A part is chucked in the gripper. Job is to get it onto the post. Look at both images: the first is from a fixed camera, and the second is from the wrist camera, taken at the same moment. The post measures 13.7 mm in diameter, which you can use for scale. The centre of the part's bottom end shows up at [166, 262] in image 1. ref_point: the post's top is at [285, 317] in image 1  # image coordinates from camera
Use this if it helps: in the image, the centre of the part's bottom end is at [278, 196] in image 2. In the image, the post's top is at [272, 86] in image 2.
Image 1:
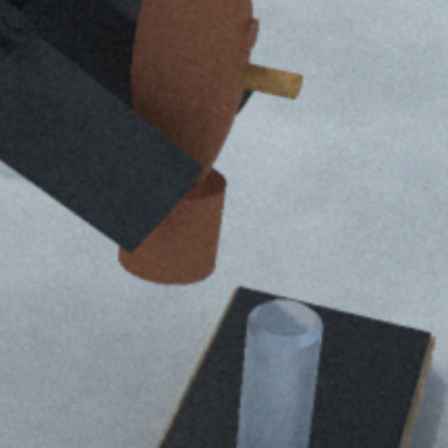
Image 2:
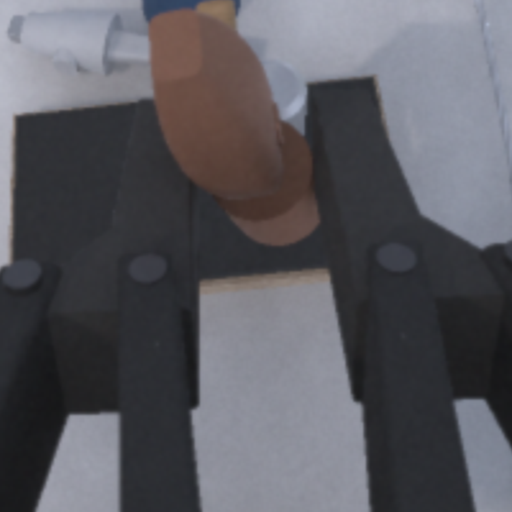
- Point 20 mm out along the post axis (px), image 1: [295, 228]
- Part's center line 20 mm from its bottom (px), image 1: [178, 163]
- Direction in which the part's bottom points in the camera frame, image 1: [-0.12, 0.91, 0.39]
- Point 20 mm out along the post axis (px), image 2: [272, 42]
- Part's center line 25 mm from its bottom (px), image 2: [247, 151]
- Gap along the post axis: 4.5 mm
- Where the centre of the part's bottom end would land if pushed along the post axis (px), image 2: [278, 203]
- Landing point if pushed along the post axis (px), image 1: [165, 281]

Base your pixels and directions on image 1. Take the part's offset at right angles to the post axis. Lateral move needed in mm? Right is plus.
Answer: 22.5 mm

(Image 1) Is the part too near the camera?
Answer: No

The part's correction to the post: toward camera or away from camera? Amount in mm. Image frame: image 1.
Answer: Toward camera, 7.8 mm.

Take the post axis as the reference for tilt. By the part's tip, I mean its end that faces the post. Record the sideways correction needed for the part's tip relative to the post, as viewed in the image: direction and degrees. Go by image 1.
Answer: Right, 3.5°

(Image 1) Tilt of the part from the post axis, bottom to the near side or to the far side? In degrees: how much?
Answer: Near side, 10.4°

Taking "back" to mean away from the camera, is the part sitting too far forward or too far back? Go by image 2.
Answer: too far forward

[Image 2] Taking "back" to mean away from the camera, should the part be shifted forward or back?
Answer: back
